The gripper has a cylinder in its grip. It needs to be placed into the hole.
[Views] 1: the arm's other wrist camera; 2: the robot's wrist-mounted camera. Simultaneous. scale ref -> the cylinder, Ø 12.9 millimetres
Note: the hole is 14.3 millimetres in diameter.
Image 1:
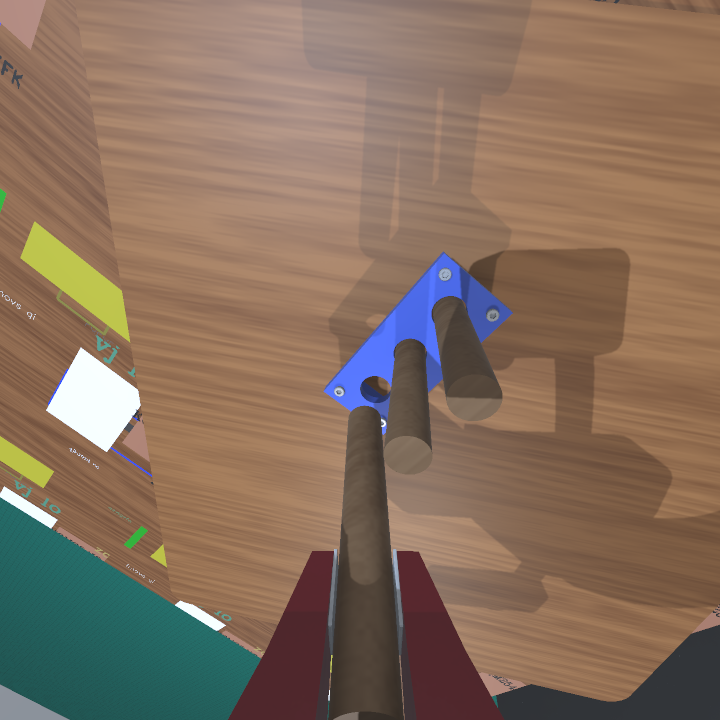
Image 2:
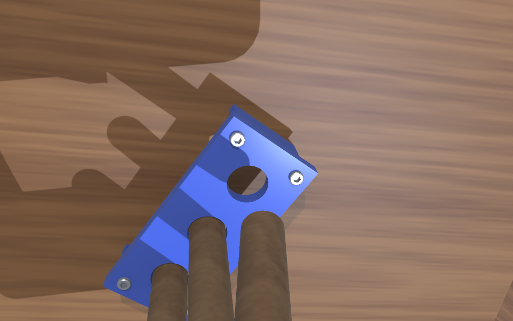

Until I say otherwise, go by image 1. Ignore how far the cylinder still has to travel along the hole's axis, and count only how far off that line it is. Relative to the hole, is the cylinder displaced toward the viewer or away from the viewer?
Toward the viewer
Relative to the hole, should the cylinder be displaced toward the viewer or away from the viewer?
Away from the viewer
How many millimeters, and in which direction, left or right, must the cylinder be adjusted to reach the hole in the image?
2.0 mm, right
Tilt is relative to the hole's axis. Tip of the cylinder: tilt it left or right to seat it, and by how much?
Right by 7°
